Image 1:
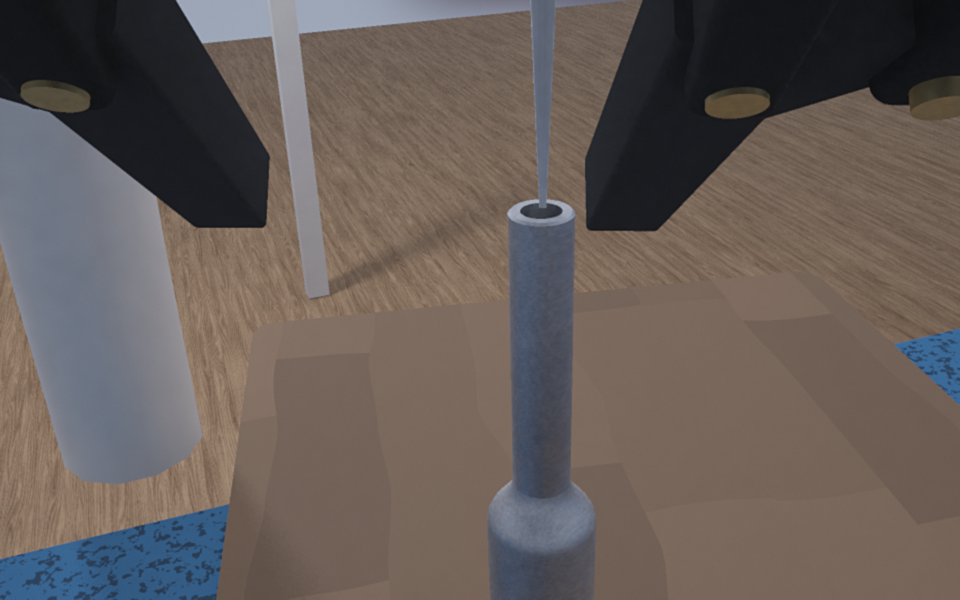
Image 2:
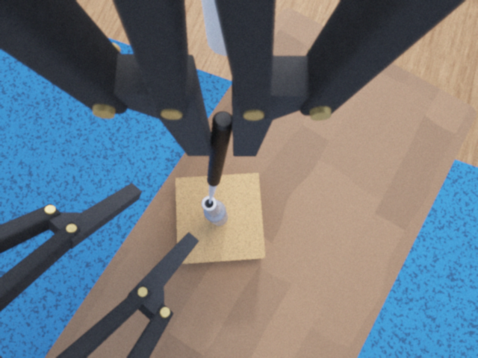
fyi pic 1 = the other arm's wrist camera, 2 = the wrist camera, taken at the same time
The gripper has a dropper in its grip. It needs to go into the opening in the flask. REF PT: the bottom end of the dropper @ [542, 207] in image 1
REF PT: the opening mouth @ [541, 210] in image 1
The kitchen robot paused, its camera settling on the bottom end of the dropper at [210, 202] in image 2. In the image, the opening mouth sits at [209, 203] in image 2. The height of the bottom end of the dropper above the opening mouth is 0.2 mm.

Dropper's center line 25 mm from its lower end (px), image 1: [543, 37]
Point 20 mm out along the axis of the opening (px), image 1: [541, 79]
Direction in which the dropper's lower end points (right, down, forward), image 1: [0.02, 0.95, 0.31]
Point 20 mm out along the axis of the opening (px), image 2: [206, 199]
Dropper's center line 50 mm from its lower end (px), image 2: [213, 181]
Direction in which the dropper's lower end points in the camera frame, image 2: [-0.13, 0.31, 0.94]
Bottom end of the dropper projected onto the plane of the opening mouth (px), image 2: [210, 202]
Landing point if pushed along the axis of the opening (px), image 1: [542, 208]

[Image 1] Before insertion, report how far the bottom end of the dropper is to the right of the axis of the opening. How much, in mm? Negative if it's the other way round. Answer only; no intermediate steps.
0.2

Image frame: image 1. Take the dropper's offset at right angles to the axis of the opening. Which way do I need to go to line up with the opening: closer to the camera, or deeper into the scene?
Closer to the camera.

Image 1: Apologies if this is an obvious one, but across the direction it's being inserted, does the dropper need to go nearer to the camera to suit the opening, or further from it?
nearer

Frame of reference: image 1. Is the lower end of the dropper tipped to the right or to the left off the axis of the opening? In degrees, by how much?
0°

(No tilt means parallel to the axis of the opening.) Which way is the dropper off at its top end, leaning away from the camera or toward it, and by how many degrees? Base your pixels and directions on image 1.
Away from the camera, 9°

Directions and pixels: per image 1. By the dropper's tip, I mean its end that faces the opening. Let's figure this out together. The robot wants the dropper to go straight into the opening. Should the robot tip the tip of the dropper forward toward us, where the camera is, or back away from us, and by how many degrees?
Back away from us, 9 degrees.
